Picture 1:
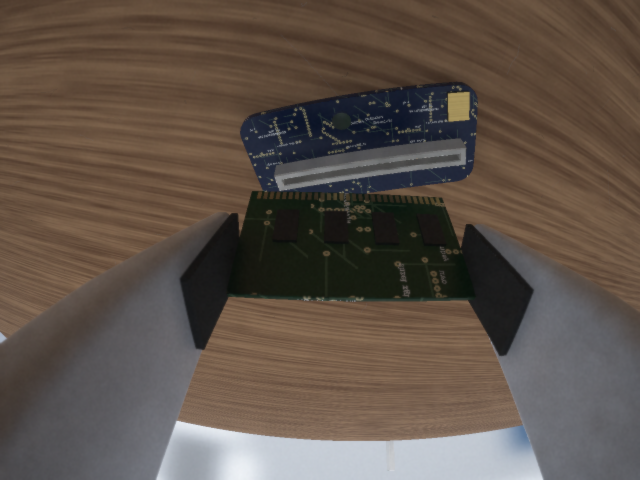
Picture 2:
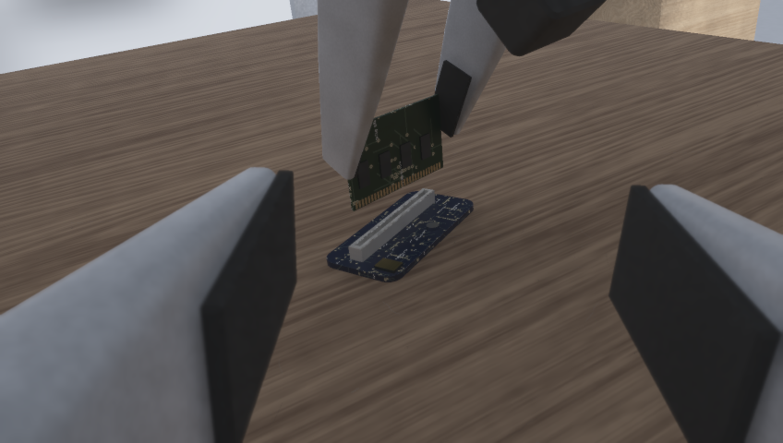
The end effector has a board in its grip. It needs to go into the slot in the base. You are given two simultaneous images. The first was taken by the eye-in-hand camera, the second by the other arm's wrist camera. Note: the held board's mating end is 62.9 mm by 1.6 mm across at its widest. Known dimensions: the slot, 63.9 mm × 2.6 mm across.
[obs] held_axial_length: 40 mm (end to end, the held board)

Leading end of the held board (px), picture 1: x=349, y=194
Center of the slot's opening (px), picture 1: x=371, y=168
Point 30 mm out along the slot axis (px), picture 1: x=382, y=230
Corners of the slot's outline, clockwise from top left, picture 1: x=282, y=180, x=460, y=154, x=459, y=160, x=284, y=185
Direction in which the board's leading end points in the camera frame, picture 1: [0.02, -0.73, 0.68]
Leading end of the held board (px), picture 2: x=400, y=187
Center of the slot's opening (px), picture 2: x=394, y=215
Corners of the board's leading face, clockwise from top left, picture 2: x=353, y=209, x=439, y=167, x=442, y=168, x=355, y=210
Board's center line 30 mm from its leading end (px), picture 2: x=394, y=130
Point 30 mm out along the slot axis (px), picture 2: x=388, y=159
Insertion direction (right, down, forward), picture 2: [0.09, 0.89, 0.46]
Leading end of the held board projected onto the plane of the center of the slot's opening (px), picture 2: x=402, y=208
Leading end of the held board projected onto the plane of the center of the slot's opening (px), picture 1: x=347, y=174

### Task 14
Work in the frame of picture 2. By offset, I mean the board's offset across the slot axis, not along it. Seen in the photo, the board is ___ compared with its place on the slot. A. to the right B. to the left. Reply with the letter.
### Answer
A

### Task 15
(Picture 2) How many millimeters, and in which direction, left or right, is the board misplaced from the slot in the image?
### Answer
4 mm, right

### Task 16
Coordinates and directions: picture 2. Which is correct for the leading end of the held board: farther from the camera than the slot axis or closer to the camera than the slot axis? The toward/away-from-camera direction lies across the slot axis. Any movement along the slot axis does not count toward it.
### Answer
Farther

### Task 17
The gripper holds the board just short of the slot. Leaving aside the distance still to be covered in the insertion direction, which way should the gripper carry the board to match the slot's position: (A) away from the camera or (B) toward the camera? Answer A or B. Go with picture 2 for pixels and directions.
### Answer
B

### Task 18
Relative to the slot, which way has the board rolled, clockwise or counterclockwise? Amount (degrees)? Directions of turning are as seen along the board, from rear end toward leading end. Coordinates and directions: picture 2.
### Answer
Clockwise, 13°
